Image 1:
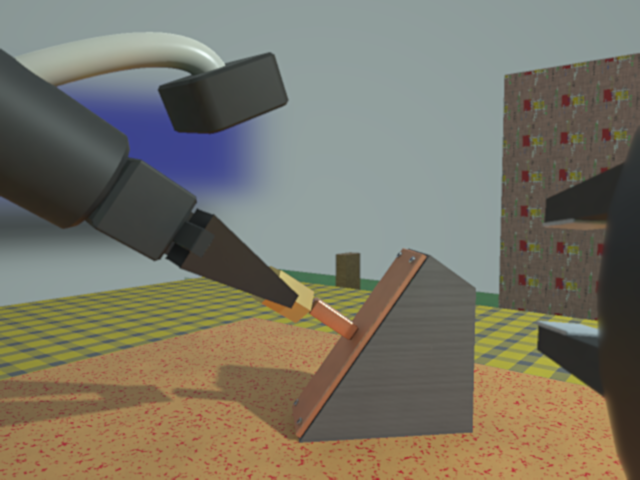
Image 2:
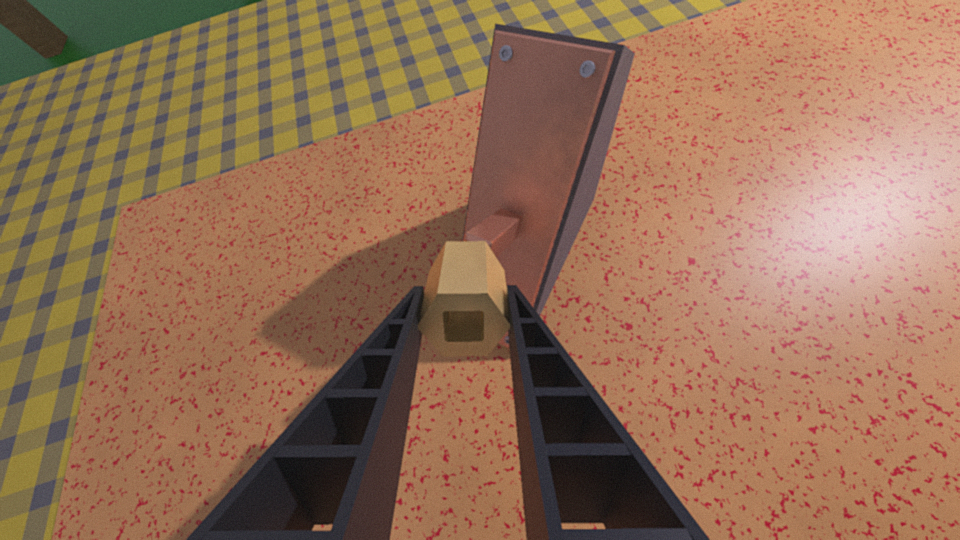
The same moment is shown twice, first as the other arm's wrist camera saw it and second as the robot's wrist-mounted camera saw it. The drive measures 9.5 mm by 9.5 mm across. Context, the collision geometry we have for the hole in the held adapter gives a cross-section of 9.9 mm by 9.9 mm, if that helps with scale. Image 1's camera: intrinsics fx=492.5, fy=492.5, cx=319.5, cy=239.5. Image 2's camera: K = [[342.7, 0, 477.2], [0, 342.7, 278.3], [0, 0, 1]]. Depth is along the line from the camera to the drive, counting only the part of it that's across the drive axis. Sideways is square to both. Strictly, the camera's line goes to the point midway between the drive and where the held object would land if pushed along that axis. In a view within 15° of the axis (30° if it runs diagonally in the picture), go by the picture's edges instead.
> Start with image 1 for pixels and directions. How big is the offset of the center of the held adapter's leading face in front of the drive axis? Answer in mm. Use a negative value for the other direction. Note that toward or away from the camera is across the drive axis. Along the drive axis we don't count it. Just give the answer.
+0.4

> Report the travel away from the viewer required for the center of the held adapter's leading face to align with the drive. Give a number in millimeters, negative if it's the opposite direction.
+0.4

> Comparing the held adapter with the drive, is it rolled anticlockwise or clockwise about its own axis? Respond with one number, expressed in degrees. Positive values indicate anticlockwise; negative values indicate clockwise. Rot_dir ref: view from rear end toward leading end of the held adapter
+10

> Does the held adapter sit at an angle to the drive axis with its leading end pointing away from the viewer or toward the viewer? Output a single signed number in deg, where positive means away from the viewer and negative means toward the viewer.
+27

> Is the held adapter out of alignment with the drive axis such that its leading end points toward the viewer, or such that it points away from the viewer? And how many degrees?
27° away

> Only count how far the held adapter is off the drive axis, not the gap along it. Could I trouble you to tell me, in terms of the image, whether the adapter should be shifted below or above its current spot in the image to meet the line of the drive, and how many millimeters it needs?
Above, 3.9 mm
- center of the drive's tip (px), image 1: (311, 303)
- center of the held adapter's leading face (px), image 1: (299, 304)
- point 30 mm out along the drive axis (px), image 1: (267, 274)
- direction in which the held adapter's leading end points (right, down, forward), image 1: [0.66, 0.49, 0.57]
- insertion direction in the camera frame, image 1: [0.81, 0.57, 0.14]
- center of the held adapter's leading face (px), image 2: (466, 269)
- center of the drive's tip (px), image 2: (473, 252)
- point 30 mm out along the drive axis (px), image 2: (418, 297)
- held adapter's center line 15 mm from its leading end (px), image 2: (465, 298)
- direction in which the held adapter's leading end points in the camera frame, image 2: [0.00, -0.54, 0.84]
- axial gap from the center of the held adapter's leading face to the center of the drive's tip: 5.2 mm
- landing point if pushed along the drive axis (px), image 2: (474, 263)
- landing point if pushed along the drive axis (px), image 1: (307, 309)

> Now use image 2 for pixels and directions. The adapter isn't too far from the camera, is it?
Yes, it is.
